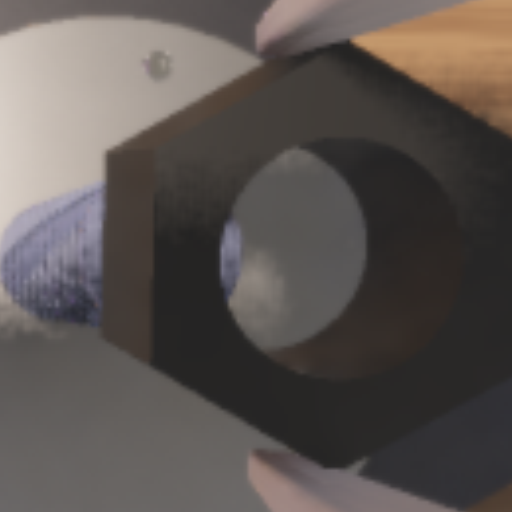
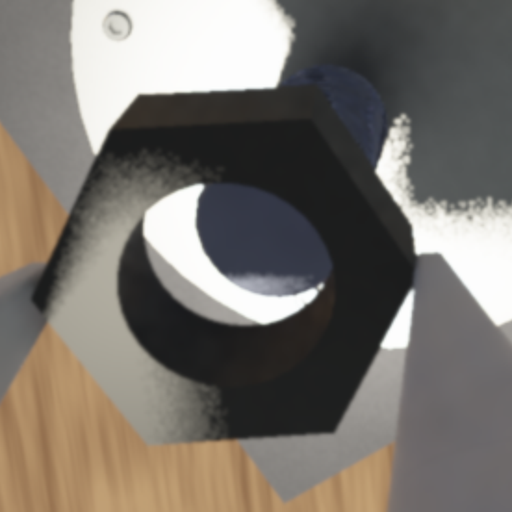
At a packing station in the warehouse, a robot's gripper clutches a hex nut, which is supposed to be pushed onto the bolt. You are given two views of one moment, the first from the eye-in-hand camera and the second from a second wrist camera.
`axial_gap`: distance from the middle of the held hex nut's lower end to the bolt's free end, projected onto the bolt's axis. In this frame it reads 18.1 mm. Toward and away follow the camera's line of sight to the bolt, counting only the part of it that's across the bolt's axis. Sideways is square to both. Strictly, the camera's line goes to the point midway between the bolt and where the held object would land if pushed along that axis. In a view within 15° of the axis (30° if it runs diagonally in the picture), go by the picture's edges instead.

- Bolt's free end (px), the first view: [161, 251]
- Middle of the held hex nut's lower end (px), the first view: [262, 246]
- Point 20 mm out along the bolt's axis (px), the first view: [224, 246]
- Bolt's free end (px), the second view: [273, 225]
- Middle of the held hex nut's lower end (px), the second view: [242, 234]
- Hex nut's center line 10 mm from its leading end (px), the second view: [233, 264]
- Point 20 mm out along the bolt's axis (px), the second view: [243, 280]
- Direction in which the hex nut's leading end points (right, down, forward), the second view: [-0.07, -0.31, 0.95]
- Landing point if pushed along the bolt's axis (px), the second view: [269, 190]
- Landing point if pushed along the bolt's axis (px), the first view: [200, 251]
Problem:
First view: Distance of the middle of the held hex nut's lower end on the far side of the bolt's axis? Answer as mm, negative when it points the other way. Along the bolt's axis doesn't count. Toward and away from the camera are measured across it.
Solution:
4.5
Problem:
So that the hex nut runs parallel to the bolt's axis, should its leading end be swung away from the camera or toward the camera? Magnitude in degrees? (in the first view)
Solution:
1° toward
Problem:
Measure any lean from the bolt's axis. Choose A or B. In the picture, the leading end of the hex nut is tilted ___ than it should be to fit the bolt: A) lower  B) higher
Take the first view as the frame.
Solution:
B
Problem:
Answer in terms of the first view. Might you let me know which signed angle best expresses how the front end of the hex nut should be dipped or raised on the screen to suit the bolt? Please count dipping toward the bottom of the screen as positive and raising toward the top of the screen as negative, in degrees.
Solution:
+5°
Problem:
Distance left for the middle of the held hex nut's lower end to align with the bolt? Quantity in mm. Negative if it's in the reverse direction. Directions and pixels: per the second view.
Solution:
-2.5
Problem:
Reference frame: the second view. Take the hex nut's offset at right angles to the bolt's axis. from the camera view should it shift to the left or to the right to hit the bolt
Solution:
to the right
